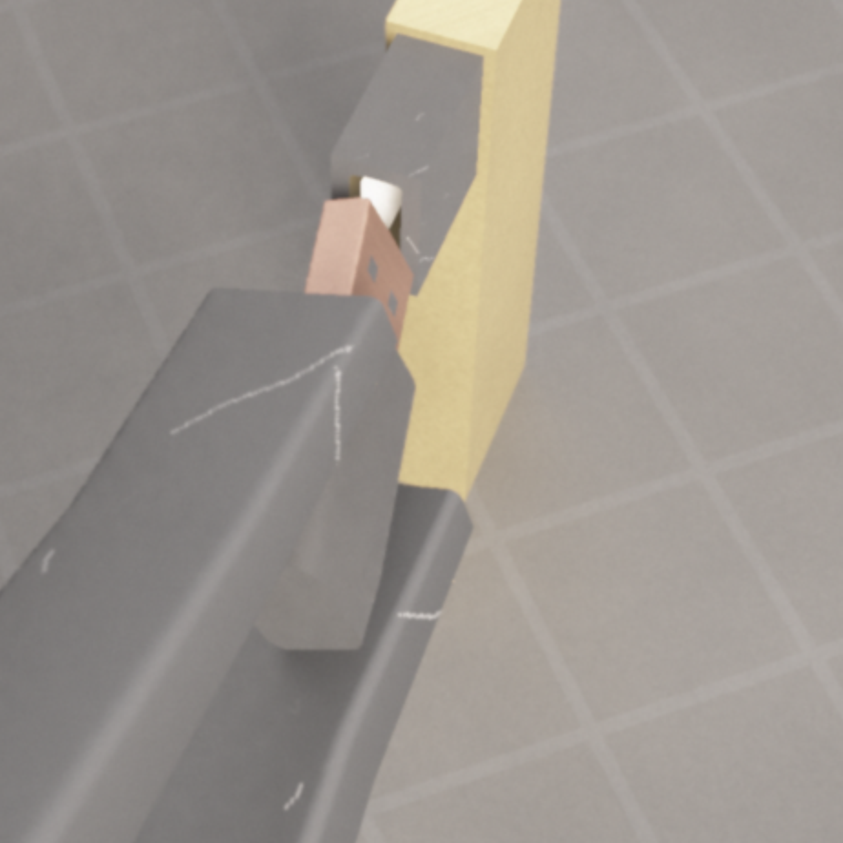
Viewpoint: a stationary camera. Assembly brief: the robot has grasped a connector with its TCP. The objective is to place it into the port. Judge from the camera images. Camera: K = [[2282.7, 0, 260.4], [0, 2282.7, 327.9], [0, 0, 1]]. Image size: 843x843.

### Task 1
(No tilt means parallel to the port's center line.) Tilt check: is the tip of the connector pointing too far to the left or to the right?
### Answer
left
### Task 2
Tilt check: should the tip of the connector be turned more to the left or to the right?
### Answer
right
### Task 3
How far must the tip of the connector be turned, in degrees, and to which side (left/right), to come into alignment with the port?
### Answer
12 degrees, right
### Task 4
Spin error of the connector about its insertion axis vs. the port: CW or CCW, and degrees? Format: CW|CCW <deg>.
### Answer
CCW 19
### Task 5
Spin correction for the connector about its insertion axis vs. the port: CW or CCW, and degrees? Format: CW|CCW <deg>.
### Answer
CW 19
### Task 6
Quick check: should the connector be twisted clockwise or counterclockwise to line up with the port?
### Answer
clockwise
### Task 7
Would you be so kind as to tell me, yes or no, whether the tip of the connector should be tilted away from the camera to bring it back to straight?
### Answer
Yes
